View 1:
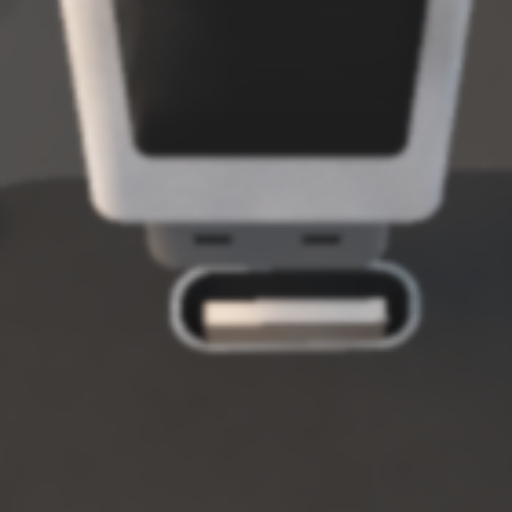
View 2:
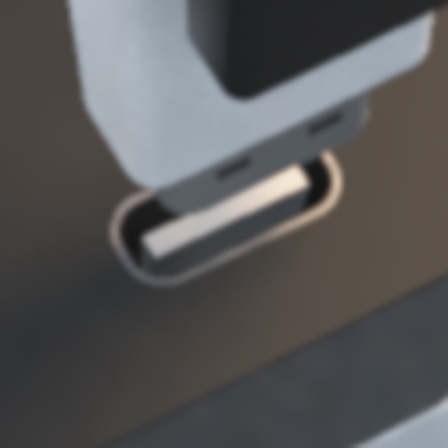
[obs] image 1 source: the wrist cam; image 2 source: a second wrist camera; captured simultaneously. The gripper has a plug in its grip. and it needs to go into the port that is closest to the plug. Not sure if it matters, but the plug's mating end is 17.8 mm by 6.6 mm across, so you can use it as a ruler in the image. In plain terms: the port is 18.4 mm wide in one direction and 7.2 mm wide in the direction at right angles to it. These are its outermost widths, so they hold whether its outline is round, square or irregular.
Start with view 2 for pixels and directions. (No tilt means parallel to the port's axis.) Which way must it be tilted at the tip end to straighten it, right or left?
left
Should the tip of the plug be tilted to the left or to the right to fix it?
The tip should be tilted to the left.
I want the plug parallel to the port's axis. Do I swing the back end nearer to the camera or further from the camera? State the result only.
Nearer
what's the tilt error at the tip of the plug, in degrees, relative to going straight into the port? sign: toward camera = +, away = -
+4°
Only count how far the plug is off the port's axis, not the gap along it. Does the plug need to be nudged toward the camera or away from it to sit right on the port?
Toward it
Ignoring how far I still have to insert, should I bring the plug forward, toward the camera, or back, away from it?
I should bring it forward.
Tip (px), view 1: (267, 233)
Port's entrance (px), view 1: (295, 305)
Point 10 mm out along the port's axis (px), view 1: (293, 224)
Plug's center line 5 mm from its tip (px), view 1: (267, 195)
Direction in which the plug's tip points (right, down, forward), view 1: [0.00, 0.33, 0.94]
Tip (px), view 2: (257, 144)
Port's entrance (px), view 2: (226, 205)
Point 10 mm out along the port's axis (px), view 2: (235, 146)
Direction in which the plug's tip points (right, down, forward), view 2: [0.00, 0.33, 0.94]
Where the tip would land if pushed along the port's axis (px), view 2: (248, 197)
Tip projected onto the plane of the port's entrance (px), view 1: (270, 305)
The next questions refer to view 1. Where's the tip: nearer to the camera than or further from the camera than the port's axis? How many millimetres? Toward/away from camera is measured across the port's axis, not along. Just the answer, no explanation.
0.2 mm further
